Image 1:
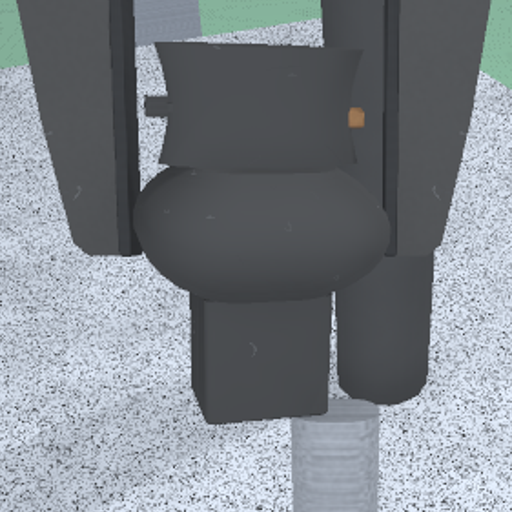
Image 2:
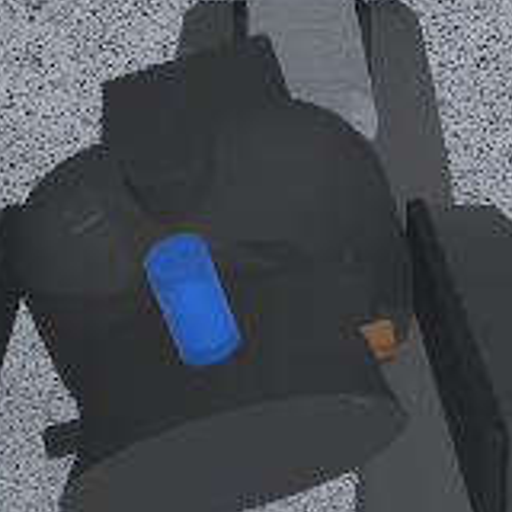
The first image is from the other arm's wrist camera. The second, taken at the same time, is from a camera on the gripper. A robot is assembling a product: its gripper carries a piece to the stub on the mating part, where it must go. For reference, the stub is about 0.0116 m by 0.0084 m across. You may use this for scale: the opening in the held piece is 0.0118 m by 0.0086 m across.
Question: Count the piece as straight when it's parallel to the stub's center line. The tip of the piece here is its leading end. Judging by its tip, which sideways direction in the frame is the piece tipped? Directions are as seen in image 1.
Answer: Left
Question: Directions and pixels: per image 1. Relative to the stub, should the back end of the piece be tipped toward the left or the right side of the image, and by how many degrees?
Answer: Toward the left side, 2 degrees
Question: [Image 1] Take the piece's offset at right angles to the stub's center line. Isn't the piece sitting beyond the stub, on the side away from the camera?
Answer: Yes
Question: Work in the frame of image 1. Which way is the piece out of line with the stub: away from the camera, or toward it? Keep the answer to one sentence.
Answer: It is out of line away from the camera.
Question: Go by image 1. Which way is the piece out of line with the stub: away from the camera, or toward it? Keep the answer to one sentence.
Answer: It is out of line away from the camera.
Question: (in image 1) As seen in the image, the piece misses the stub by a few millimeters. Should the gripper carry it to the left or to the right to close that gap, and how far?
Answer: To the right, 10 mm
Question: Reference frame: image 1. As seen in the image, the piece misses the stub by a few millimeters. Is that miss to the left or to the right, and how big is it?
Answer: To the left, 10 mm
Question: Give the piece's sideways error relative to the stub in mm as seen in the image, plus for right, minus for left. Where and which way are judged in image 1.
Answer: -10 mm
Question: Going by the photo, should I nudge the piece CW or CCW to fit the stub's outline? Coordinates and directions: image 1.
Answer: Nudge it 17° CW.
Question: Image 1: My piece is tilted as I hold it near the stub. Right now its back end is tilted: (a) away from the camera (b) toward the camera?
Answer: b
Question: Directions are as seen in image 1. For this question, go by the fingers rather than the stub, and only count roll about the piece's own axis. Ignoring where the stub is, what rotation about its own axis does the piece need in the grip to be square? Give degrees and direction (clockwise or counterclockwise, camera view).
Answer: 17° clockwise
